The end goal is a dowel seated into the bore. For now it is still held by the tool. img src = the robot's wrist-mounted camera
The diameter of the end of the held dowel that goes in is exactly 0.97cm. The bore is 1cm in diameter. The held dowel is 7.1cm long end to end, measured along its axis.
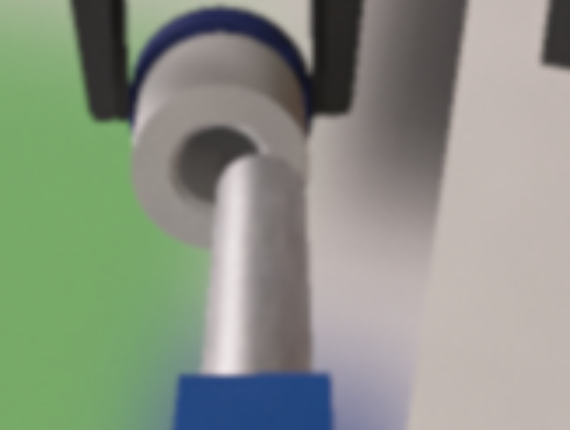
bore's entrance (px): [220, 169]
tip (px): [261, 195]
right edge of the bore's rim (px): [263, 168]
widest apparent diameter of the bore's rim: 86 px
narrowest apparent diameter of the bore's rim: 79 px
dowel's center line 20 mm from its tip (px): [259, 282]
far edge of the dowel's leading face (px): [262, 236]
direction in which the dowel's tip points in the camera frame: [0.01, -0.31, 0.95]
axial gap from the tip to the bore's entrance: 12 mm
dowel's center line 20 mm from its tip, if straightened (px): [265, 281]
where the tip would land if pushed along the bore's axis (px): [260, 153]

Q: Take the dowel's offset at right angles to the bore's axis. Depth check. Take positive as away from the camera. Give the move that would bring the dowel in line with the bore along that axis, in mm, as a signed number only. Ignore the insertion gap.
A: +2

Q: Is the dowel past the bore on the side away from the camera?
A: No

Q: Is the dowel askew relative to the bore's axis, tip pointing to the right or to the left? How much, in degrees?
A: 2° right

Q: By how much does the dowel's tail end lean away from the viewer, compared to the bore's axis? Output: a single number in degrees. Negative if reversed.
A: 0

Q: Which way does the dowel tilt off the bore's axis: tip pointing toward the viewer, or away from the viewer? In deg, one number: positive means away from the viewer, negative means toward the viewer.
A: 0
